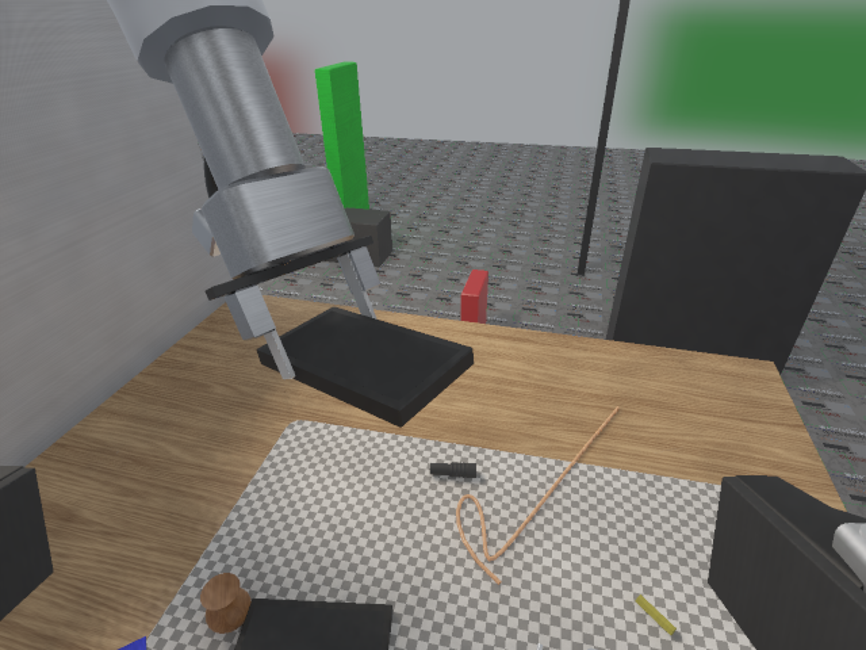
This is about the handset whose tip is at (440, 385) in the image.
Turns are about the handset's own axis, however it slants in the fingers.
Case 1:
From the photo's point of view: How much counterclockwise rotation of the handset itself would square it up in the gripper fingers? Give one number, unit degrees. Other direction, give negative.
-4

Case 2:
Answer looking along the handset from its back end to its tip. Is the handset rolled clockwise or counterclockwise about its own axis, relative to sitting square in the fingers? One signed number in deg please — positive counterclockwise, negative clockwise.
-4

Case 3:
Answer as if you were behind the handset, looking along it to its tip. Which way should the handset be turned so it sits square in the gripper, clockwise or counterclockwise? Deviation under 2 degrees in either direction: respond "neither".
counterclockwise
